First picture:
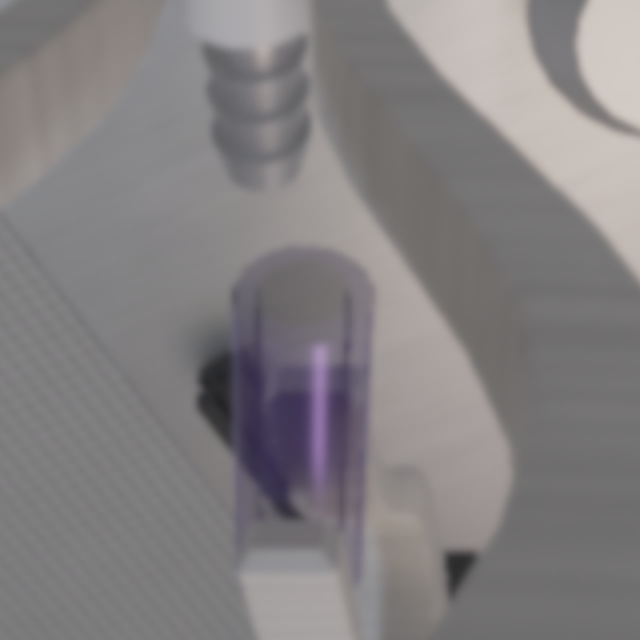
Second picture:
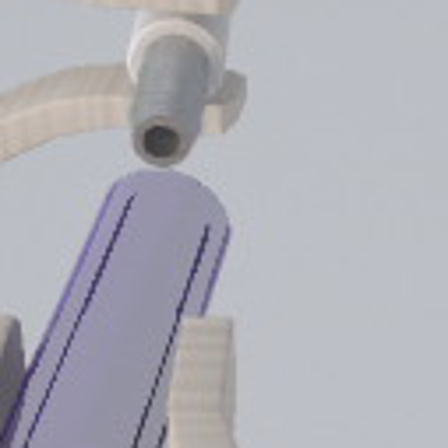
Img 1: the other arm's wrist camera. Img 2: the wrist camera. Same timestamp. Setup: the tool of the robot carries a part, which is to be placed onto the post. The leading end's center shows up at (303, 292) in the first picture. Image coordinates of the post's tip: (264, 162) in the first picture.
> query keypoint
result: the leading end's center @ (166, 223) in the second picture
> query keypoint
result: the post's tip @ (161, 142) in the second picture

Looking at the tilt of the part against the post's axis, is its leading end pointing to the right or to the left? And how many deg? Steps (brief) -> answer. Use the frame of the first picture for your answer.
Leading end at (303, 292)
30 mm back along its center line: (301, 482)
If it were straight, that would be at (314, 455)
The difference has a component of 15.0 px to the left
At about 8.72 px/mm, that's 15.0 / 8.72 = 1.7 mm
Its back end leans asin(1.7 / 30) = 3° that way, so its leading end points to the right
Final answer: 3° right

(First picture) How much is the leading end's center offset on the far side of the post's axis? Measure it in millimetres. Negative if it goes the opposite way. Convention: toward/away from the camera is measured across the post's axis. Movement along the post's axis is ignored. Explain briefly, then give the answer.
The first picture: leading end at (303, 292), post at (264, 162)
The second picture: leading end at (166, 223), post at (161, 142)
Let g be the gap along the axis, d the offset away from the first picture's camera, and s the offset to the right in the first picture
s ≈ 3.0 mm
In the first picture it looks 14.0 mm out along the axis: 0.68 g - 0.73 d + 0.01 s = 14.0
In the second picture it looks 2.2 mm across the axis (right is positive): 1.0 d - 0.03 s = 2.2
Solving: g = 23.0 mm, d = 2.3 mm
Final answer: +2.3

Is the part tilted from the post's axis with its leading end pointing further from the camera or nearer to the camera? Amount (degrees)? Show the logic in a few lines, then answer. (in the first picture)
Leading end at (303, 292)
30 mm back along its center line: (301, 482)
If it were straight, that would be at (314, 455)
The difference has a component of 26.4 px nearer to the camera
At about 7.49 px/mm, that's 26.4 / 7.49 = 3.5 mm
Its back end leans asin(3.5 / 30) = 7° that way, so its leading end points further from the camera
Final answer: 7° further
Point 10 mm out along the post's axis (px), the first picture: (269, 230)
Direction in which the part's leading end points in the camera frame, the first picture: [0.08, -0.84, -0.54]
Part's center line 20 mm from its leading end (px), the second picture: (125, 330)
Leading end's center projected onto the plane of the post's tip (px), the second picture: (182, 124)
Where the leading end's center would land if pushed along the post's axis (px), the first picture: (294, 142)

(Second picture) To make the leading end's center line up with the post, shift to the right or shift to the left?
Left
